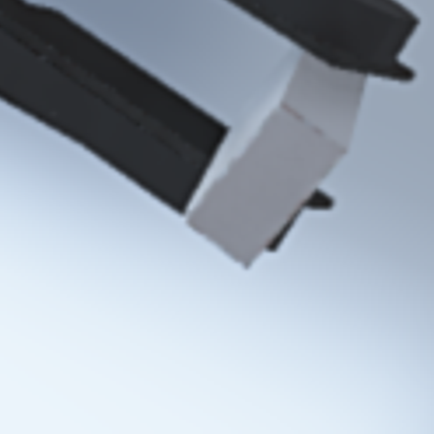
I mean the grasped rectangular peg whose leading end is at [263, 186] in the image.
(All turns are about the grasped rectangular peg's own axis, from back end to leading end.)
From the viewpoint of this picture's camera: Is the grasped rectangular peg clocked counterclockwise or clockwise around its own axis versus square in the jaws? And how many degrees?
7 degrees clockwise

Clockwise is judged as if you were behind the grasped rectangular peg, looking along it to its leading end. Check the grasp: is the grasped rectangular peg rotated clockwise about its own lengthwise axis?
no

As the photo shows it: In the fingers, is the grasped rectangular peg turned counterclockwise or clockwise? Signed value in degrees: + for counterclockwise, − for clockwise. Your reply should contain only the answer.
-7

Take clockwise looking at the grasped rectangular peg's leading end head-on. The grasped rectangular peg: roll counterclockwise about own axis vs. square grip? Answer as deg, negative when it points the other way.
-7
